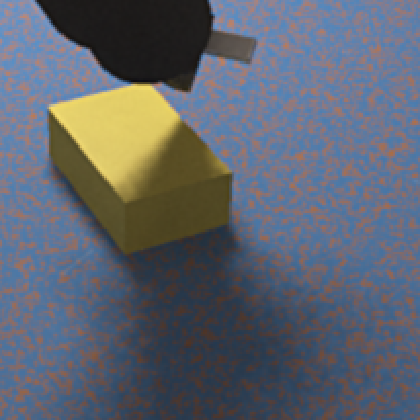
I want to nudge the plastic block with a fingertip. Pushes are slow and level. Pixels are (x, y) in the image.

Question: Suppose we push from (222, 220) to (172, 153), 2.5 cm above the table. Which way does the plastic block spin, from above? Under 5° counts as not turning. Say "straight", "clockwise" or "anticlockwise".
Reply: anticlockwise
